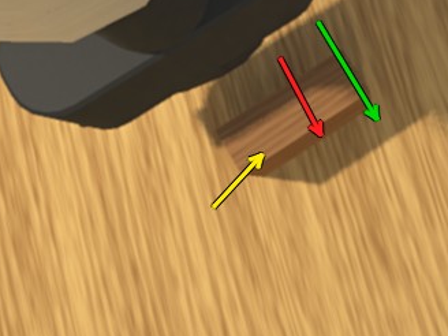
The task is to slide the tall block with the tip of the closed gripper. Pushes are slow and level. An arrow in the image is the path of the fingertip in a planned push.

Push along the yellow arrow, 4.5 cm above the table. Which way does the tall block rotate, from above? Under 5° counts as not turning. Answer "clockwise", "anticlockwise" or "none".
none
